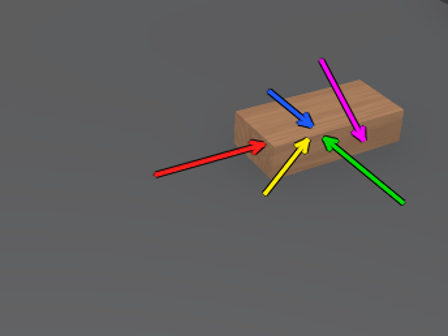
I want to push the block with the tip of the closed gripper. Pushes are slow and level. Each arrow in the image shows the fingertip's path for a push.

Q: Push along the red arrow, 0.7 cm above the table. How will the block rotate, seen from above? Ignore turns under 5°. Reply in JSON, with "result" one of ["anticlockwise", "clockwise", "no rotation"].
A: {"result": "no rotation"}
